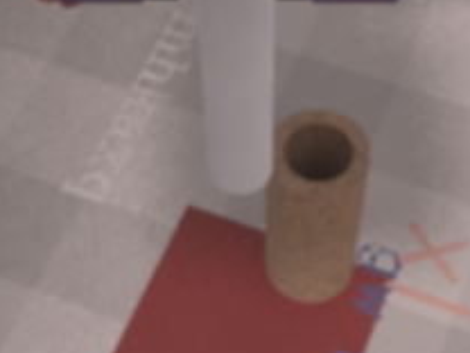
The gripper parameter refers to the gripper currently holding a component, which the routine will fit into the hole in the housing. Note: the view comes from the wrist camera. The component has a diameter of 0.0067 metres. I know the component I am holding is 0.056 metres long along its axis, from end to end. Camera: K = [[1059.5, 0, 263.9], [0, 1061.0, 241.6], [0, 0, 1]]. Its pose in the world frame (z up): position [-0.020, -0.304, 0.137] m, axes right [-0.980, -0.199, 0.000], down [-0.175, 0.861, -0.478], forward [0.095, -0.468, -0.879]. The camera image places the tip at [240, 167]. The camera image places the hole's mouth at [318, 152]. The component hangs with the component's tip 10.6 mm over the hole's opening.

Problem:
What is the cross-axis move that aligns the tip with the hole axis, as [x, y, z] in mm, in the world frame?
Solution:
[-7.2, -10.6, 0.0]
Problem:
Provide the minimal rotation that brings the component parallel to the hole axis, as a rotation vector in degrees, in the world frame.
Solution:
[0, 0, 0]
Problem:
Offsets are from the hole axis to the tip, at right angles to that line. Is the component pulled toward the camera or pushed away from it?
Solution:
pulled
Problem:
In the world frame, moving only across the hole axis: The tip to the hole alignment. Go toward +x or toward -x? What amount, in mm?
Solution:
-x, 7.2 mm
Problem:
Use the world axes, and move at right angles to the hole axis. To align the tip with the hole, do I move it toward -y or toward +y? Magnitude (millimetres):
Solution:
-y, 10.6 mm
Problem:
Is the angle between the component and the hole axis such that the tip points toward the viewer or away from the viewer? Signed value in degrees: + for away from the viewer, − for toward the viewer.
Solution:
0
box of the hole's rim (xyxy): [283, 123, 353, 182]
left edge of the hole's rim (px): [283, 151]
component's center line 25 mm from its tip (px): [235, 15]
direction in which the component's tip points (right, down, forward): [0.00, 0.48, 0.88]
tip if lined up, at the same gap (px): [322, 100]
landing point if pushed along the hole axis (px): [242, 216]
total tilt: 0°
